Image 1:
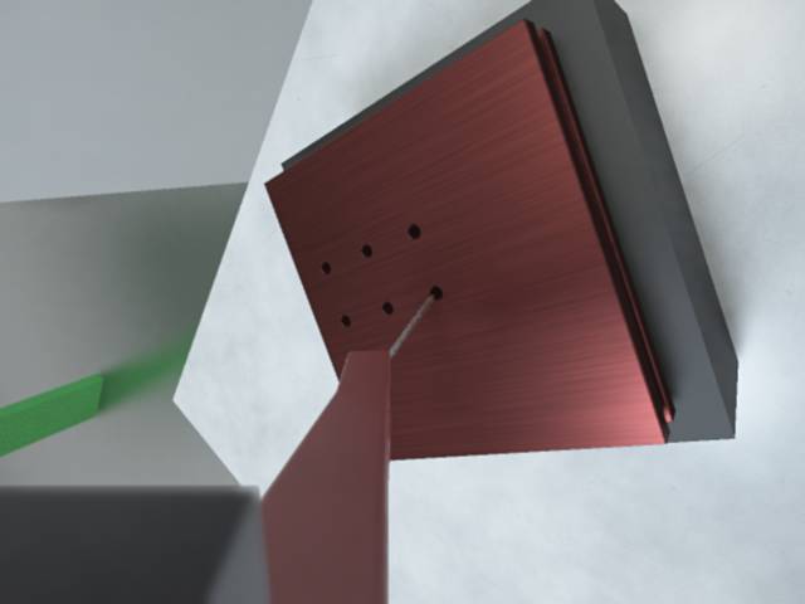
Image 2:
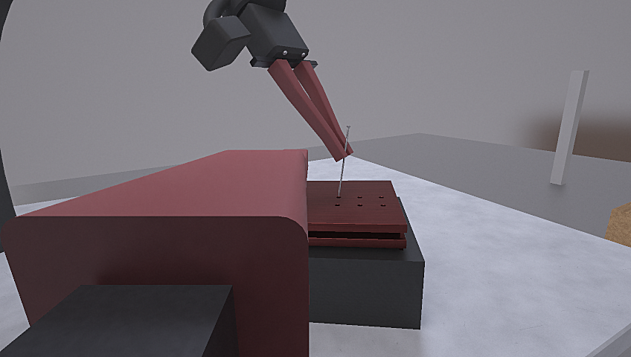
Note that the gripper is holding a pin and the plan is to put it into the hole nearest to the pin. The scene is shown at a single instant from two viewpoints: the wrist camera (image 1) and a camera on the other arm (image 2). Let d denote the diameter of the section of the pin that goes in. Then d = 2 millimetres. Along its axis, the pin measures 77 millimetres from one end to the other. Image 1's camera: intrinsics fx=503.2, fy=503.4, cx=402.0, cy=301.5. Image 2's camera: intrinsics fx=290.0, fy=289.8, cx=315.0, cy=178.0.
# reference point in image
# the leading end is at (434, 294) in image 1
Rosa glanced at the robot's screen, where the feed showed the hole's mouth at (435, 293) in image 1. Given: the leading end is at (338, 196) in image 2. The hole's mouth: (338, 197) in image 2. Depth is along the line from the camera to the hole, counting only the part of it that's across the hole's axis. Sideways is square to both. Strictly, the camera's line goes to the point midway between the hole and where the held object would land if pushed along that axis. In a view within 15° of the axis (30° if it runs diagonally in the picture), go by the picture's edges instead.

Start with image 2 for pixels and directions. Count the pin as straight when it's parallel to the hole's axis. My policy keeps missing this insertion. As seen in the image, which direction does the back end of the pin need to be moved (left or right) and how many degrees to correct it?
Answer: Left, 9 degrees
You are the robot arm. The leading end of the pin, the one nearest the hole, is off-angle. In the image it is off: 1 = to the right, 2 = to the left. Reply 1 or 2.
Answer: 2
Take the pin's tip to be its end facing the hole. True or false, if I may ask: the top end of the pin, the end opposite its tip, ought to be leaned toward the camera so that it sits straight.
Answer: True
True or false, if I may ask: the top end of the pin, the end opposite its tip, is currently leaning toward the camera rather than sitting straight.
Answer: False
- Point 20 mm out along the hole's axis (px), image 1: (403, 309)
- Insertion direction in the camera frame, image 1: [0.55, -0.26, 0.80]
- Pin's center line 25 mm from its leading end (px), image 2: (342, 173)
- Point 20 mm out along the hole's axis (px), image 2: (338, 179)
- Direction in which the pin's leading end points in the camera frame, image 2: [-0.15, 0.99, -0.07]
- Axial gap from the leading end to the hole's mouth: 1.1 mm
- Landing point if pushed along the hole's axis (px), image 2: (338, 197)
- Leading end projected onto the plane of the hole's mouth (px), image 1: (435, 293)
